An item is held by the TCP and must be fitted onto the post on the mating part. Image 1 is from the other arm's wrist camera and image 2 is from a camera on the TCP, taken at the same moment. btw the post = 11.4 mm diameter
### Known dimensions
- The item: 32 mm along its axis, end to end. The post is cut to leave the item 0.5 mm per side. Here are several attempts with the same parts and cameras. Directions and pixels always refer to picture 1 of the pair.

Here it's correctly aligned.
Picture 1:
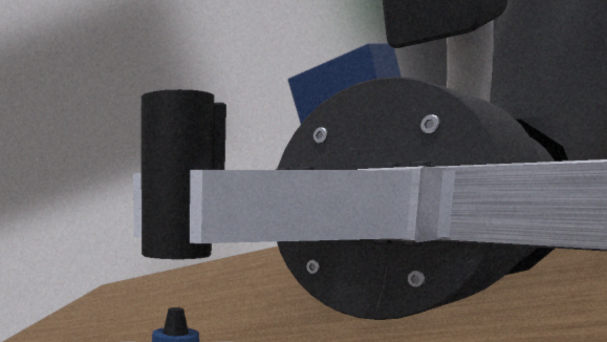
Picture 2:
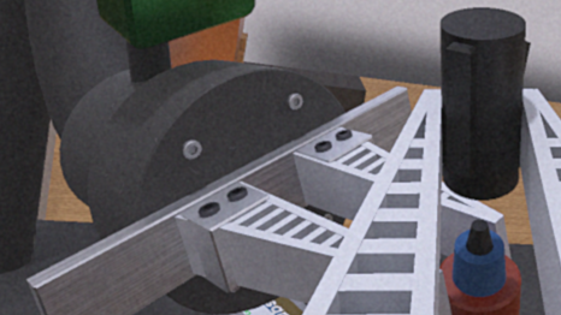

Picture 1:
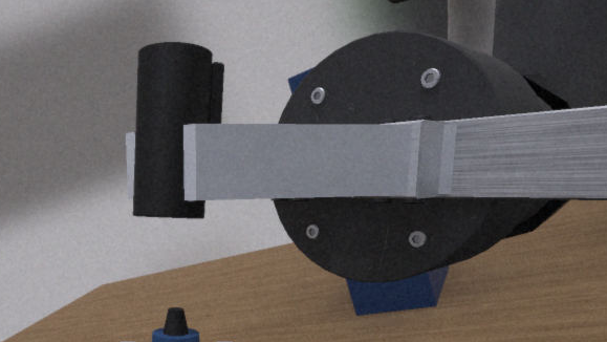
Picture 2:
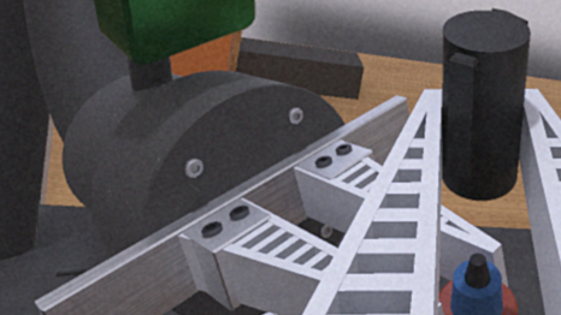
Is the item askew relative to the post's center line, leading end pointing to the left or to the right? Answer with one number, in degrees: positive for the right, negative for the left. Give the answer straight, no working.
-2

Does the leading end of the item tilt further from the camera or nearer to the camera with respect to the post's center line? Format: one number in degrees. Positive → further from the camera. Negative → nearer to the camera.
-3

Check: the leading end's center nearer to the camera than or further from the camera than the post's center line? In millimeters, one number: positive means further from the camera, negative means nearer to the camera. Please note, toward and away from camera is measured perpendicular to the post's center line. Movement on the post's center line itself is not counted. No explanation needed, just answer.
-1.7

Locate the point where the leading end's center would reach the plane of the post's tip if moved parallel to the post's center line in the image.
(168, 310)

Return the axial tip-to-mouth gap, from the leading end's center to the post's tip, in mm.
19.9 mm

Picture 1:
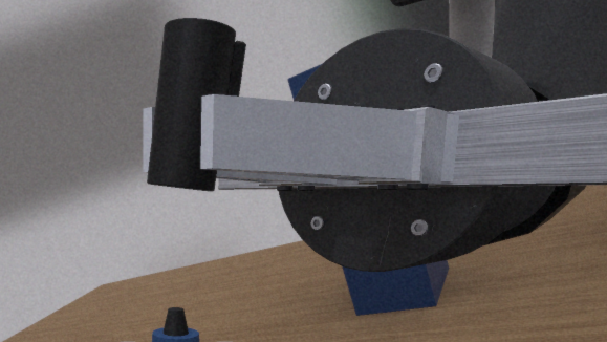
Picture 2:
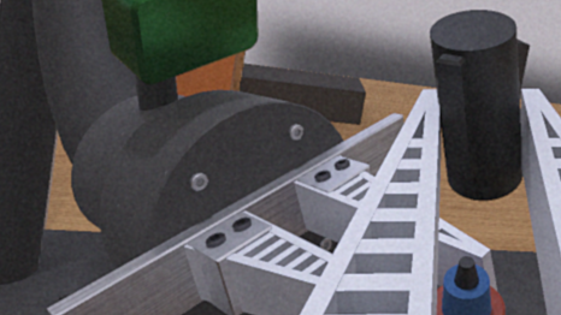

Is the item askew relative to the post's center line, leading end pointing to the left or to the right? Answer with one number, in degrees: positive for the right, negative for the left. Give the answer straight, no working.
-7

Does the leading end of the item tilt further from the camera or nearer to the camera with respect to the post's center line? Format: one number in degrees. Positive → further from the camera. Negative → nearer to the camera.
0

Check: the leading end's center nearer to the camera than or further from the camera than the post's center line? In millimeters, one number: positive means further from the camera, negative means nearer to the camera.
5.3

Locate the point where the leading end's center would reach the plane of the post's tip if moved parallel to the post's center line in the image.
(179, 304)

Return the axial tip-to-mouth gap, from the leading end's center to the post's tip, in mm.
26.1 mm

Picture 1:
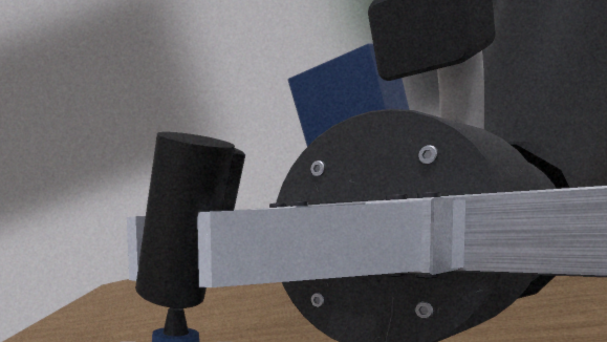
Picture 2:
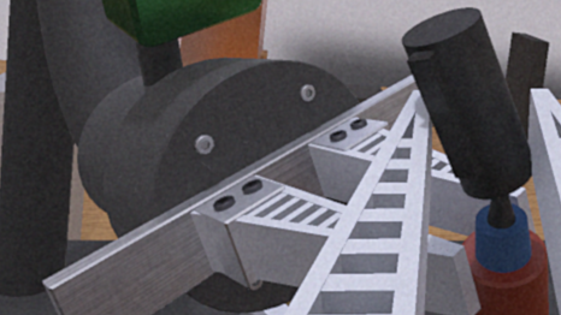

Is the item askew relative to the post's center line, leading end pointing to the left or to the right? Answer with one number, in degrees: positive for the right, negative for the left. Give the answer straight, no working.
-9

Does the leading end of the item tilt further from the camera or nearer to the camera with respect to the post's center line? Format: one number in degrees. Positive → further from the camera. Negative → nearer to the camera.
13

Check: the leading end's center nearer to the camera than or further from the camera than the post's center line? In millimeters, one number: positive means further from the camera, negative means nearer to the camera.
-1.2

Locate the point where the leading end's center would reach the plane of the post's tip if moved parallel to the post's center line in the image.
(169, 310)

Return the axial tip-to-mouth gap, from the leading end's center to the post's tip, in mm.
3.7 mm

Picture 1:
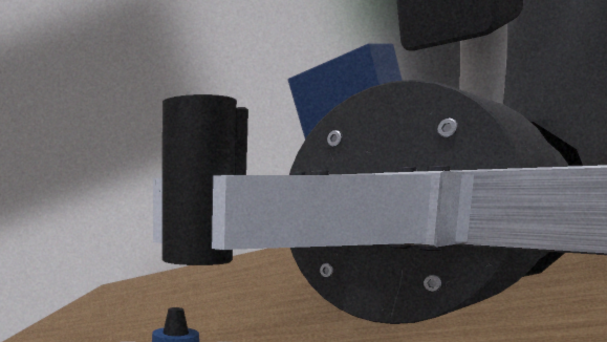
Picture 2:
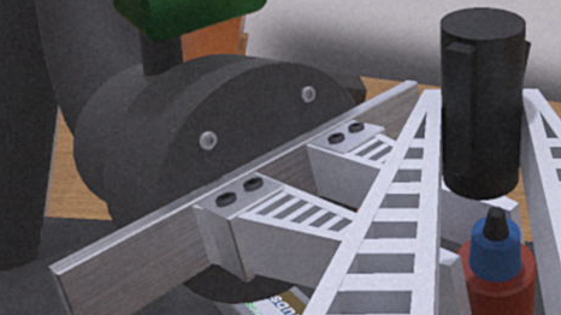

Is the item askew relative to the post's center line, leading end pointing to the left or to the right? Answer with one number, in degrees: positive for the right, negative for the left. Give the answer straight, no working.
0

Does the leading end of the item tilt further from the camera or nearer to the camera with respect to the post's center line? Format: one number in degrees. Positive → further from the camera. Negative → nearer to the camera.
0

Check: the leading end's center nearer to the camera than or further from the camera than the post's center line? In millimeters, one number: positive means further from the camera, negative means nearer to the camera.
-0.7

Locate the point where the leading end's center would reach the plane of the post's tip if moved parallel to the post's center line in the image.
(196, 310)

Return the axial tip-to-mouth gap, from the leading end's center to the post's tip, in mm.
10.7 mm

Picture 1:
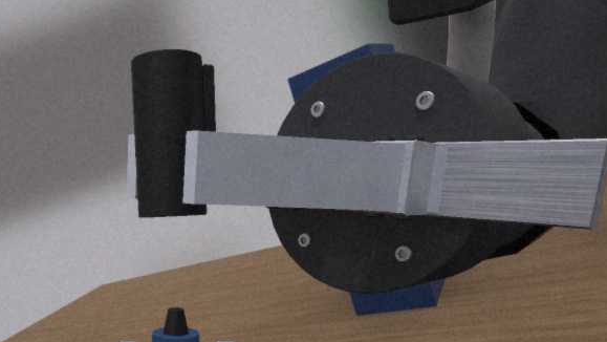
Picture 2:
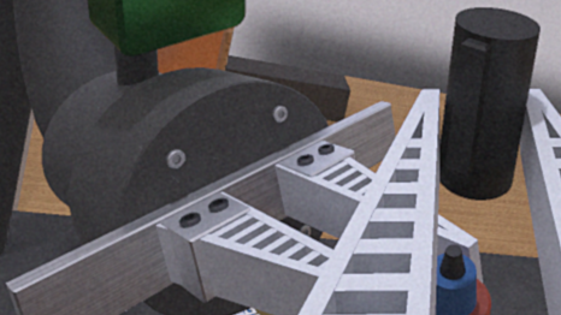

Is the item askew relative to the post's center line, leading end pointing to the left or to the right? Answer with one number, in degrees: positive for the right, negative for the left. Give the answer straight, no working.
3

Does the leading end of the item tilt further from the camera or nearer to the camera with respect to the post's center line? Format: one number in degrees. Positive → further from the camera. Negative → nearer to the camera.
-2

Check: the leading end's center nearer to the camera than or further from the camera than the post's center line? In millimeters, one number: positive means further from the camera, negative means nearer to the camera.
3.3

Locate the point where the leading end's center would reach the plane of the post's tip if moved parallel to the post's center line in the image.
(172, 305)

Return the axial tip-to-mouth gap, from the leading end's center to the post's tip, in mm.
19.9 mm
